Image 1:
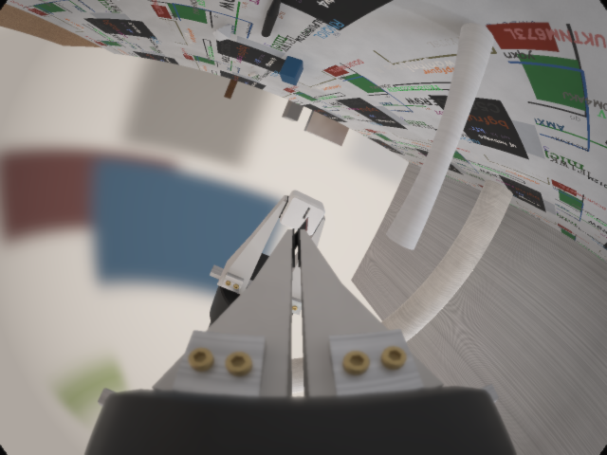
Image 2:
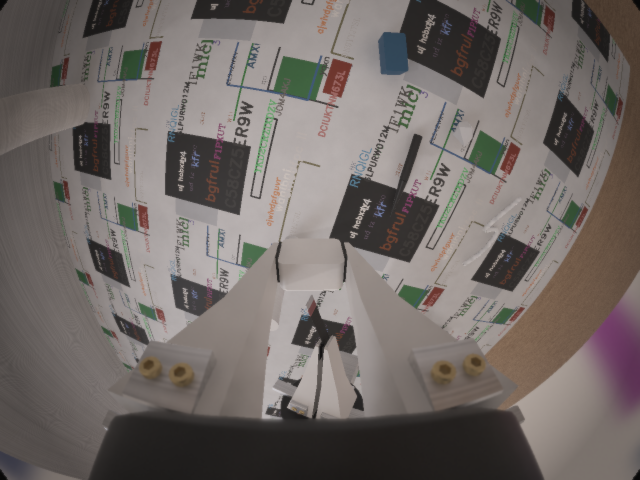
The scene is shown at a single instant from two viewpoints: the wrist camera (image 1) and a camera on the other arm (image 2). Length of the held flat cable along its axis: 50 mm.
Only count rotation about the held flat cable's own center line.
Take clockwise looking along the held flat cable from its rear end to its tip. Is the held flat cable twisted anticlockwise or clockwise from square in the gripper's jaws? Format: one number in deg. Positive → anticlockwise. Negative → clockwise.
-3
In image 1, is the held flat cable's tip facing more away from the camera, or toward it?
away
